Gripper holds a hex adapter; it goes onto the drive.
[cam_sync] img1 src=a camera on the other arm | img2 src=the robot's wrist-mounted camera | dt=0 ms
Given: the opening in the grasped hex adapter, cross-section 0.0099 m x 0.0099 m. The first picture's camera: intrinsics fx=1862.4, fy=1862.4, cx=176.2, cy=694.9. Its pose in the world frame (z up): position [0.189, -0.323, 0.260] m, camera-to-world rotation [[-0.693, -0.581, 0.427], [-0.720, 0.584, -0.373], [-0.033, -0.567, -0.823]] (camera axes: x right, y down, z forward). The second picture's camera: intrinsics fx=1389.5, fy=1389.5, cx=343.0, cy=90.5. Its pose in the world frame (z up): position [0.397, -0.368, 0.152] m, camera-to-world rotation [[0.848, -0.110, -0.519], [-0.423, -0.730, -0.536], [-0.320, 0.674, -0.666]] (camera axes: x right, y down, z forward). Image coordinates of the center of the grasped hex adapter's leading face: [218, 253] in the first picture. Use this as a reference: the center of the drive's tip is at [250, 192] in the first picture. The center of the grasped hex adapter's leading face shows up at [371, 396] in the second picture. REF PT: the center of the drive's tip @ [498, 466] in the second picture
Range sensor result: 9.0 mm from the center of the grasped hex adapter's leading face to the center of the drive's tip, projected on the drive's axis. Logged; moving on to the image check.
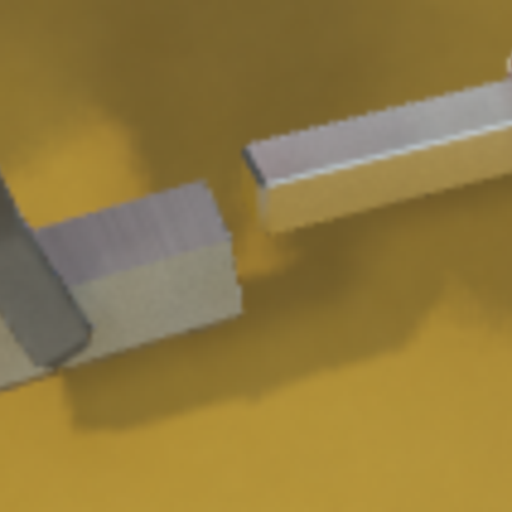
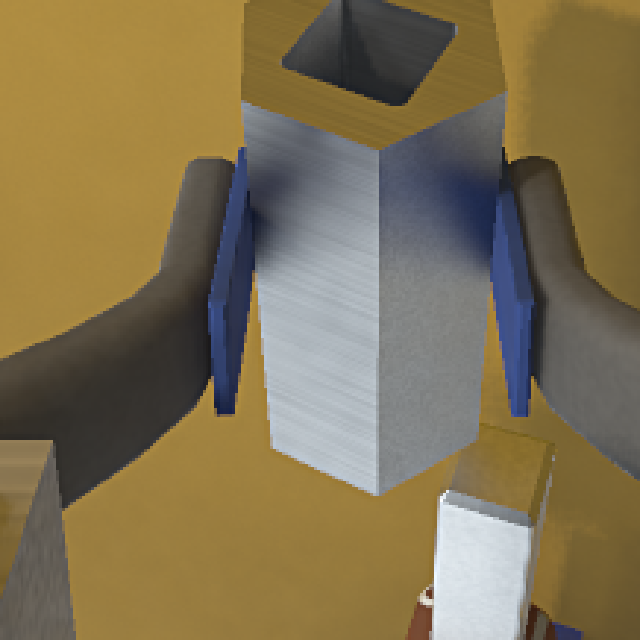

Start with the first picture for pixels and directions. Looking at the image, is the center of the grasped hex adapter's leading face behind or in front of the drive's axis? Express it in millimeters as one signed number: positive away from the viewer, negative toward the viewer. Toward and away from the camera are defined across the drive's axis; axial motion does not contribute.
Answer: -10
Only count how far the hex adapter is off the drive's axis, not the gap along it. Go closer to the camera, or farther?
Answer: Farther.
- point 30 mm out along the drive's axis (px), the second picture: [520, 273]
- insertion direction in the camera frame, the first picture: [0.95, -0.28, 0.15]
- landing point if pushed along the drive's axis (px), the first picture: [279, 237]
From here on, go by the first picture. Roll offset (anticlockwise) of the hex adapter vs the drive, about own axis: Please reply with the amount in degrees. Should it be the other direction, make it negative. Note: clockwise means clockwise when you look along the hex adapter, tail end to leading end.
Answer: -9
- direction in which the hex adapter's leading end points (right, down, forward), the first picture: [0.94, -0.31, 0.13]
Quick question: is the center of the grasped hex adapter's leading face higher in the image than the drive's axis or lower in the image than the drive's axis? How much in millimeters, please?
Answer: lower, 7 mm
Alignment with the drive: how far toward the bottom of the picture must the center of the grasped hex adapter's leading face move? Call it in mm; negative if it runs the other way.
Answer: -7
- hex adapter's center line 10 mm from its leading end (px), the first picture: [149, 273]
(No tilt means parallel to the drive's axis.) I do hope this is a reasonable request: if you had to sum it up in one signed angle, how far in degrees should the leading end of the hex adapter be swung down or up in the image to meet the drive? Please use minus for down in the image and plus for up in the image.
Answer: -2°
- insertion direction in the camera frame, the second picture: [0.02, 0.71, 0.71]
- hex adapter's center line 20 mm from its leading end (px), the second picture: [371, 253]
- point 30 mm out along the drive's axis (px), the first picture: [47, 243]
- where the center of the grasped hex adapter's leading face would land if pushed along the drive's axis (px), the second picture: [372, 447]
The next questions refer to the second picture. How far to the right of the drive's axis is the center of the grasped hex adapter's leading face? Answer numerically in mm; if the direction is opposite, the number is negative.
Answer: -12
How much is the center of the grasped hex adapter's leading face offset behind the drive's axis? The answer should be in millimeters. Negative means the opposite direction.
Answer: 1
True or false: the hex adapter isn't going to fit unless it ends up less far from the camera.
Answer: True
